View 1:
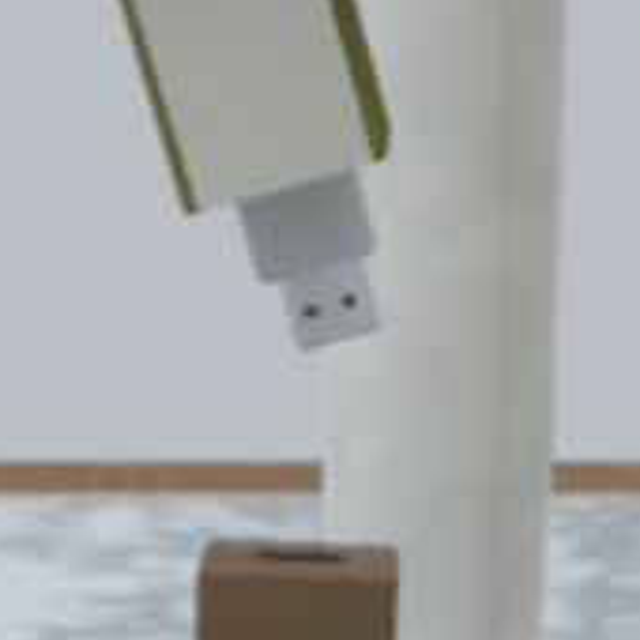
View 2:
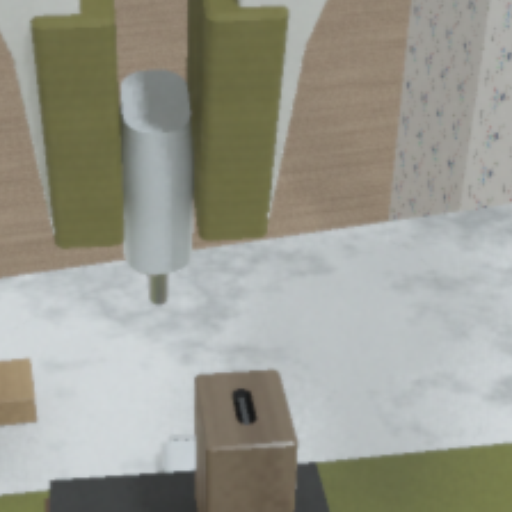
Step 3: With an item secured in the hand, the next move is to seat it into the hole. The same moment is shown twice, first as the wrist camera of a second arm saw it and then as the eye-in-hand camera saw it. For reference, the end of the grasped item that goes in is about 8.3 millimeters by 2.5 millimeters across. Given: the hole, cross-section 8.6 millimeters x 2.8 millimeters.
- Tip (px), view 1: x=340, y=338
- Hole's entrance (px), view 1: x=300, y=557
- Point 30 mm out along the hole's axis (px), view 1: x=310, y=224
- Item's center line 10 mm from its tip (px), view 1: x=310, y=233
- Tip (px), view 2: x=157, y=281
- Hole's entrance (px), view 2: x=244, y=406
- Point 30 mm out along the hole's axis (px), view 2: x=247, y=200
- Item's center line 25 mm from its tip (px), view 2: x=155, y=122
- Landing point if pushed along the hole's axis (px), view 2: x=161, y=400
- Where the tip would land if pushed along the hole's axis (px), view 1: x=333, y=529
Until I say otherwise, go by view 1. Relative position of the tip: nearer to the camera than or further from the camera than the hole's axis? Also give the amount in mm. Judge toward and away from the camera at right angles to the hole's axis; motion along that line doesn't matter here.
Further, 11 mm
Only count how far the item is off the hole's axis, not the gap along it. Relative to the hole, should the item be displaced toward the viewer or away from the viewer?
Toward the viewer
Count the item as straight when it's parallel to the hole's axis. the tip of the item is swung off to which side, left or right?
right
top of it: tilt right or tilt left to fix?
right
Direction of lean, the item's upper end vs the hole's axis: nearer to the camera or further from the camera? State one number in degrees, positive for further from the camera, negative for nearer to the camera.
0
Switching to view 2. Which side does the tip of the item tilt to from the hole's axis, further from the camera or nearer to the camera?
Further
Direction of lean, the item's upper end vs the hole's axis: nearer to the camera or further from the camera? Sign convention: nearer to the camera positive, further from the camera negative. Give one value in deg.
+18
